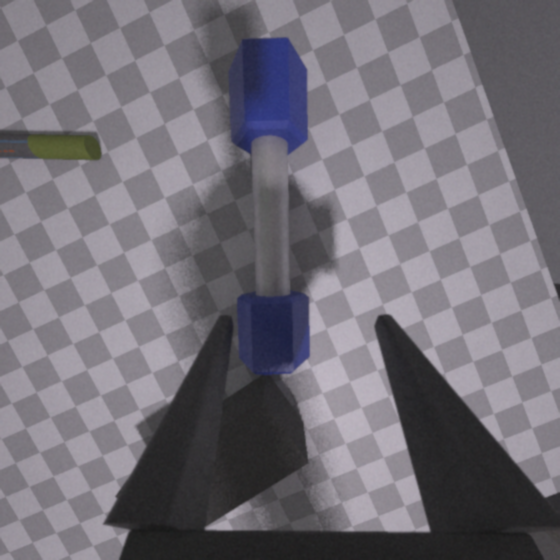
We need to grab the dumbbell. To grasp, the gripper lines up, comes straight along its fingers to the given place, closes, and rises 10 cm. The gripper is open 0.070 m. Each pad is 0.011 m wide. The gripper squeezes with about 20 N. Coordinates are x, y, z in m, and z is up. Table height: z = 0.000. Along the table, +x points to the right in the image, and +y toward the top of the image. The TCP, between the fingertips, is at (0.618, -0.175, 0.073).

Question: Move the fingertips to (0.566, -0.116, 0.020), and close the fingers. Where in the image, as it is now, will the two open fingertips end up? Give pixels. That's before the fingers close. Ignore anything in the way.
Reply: (173, 218) and (273, 217)

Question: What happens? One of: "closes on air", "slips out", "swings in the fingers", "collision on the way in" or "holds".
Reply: collision on the way in
